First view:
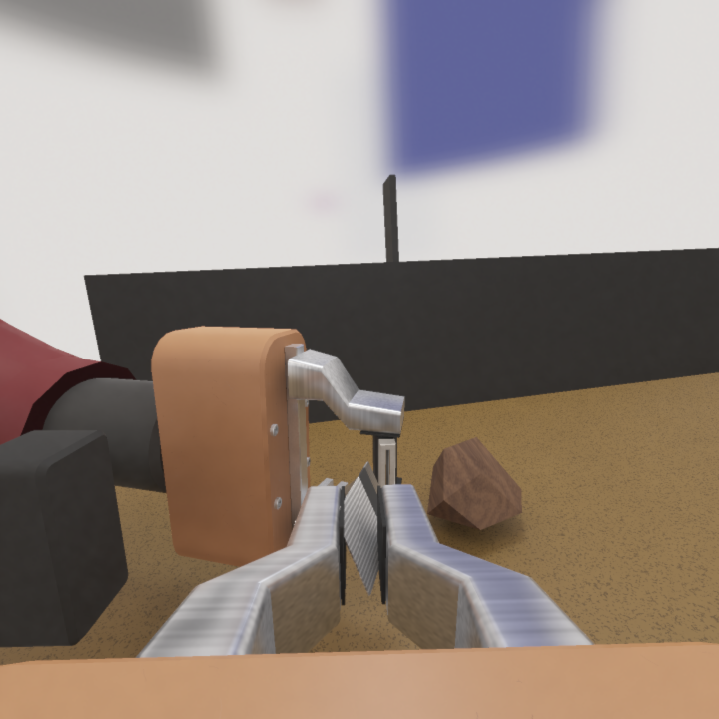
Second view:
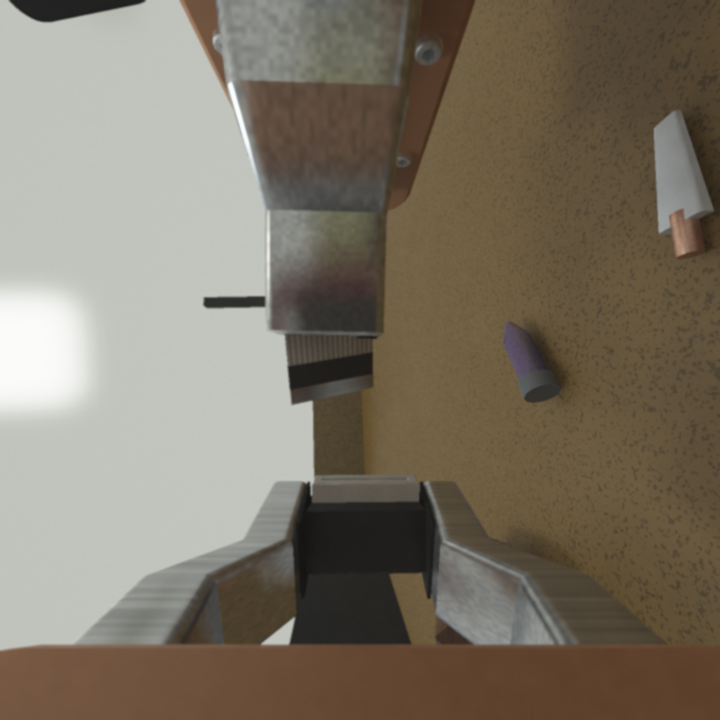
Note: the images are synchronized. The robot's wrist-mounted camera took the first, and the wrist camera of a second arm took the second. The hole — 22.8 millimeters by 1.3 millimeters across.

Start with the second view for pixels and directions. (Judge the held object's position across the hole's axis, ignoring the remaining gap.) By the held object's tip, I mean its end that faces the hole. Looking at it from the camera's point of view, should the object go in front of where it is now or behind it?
behind
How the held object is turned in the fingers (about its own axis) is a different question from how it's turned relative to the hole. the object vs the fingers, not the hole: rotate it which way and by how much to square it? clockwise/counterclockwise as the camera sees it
clockwise, 24.2°
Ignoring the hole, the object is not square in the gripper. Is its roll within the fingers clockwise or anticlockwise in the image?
Anticlockwise
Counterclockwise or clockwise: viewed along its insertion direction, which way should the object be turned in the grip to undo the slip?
It should be turned clockwise in the grip.
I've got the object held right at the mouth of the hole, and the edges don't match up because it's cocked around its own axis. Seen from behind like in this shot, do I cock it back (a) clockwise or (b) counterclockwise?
a
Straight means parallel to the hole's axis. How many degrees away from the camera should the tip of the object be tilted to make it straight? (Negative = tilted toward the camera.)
-18.8°
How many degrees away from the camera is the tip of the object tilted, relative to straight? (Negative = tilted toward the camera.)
18.8°
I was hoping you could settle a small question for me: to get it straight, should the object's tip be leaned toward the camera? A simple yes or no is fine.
Yes
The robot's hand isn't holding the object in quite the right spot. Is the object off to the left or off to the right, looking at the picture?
It's off to the left.
